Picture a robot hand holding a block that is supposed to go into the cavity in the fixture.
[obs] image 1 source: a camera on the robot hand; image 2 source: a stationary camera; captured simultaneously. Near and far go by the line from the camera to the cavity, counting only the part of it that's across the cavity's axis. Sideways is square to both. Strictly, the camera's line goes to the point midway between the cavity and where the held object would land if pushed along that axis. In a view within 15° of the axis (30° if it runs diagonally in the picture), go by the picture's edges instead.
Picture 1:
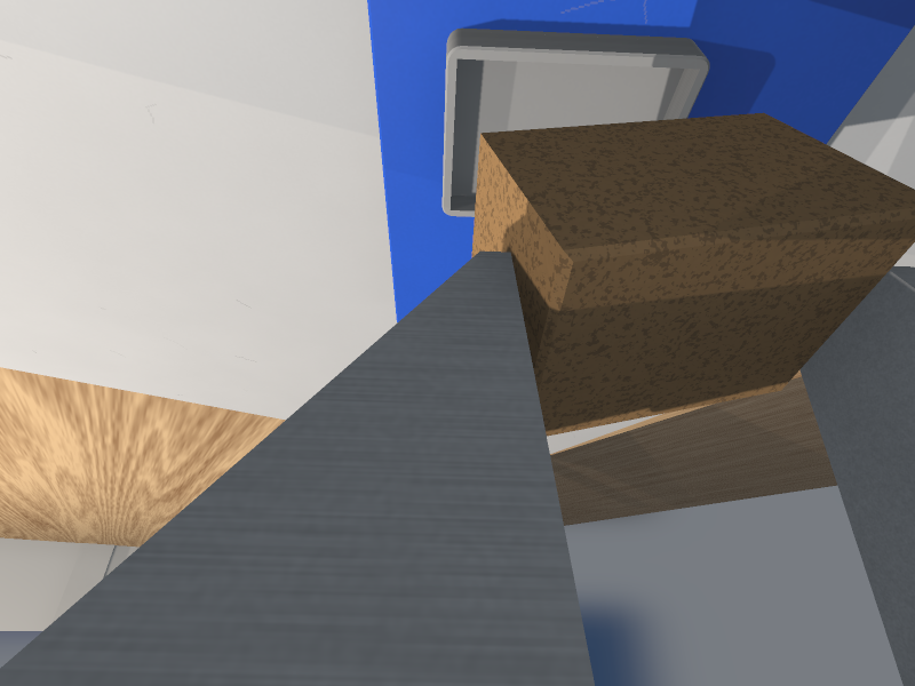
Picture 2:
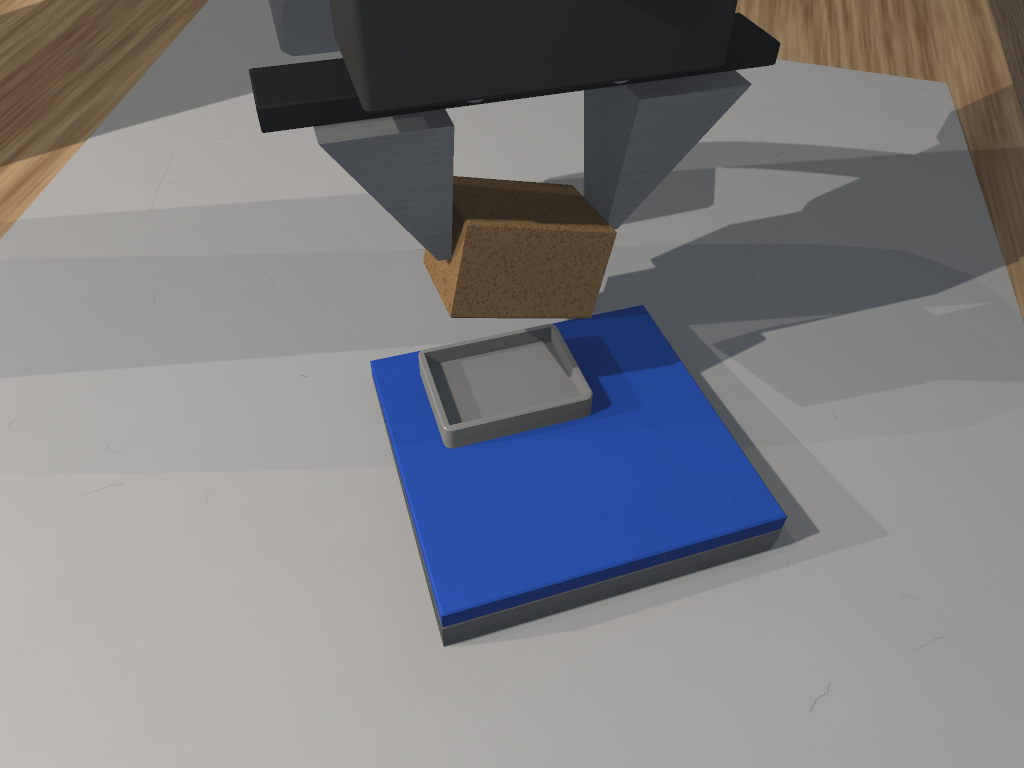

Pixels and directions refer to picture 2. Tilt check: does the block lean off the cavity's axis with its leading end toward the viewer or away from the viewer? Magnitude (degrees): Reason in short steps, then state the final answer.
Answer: If it were straight, the block would be seen about 51° from end-on
It's seen about 63° from end-on
Its back end leans 63 - 51 = 12° away from the viewer, so its leading end points toward the viewer
=> 12 degrees toward
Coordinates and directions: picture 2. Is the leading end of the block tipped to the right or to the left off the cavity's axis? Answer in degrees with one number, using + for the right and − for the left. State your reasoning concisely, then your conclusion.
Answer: Leading end at [505, 291]
20 mm back along its center line: [519, 229]
If it were straight, that would be at [506, 235]
The difference has a component of 13.4 px to the right
At about 3.6 px/mm, that's 13.4 / 3.6 = 3.7 mm
Its back end leans asin(3.7 / 20) = 11° that way, so its leading end points to the left
=> -11
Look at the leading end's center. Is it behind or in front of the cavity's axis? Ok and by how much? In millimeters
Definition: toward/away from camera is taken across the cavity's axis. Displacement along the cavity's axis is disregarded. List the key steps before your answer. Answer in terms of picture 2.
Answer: Picture 2: leading end at [505, 291], cavity at [503, 372]
Picture 1: leading end at [598, 220], cavity at [558, 149]
Let g be the gap along the axis, d the offset away from picture 2's camera, and s the offset to the right in picture 2
s ≈ 0.2 mm
In picture 2 it looks 23.9 mm out along the axis: 0.7 g + 0.71 d = 23.9
In picture 1 it looks 12.5 mm out along the axis: 0.53 g - 0.62 d + 0.58 s = 12.5
Solving: g = 29.1 mm, d = 4.9 mm
=> 4.9 mm behind
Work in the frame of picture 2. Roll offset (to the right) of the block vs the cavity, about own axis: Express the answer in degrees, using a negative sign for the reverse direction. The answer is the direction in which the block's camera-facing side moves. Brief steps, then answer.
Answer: Across its leading end, its midline runs from [438, 290] to [567, 292]
Matched to the cavity, that would run from [438, 290] to [567, 292]
So it's rolled about 0°
=> 0
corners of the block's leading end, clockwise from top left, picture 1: [484, 136], [752, 117], [675, 277], [471, 305]
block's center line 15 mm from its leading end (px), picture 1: [646, 276]
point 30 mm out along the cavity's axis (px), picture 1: [581, 244]
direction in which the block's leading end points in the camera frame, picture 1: [-0.22, -0.70, 0.67]
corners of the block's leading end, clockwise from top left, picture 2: [425, 265], [550, 269], [586, 318], [452, 318]
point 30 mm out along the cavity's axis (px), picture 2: [504, 299]
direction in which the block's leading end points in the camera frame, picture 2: [-0.20, 0.80, 0.56]
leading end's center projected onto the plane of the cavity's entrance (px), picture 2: [504, 362]
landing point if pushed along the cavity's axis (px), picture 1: [571, 128]
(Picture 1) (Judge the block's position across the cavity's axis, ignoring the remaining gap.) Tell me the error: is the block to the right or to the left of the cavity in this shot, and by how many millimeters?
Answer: To the right, 3.4 millimeters
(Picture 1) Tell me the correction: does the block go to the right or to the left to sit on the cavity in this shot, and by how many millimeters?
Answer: To the left, 3.4 millimeters
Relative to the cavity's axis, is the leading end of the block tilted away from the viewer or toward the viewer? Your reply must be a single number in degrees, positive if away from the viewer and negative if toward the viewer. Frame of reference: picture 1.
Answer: 0
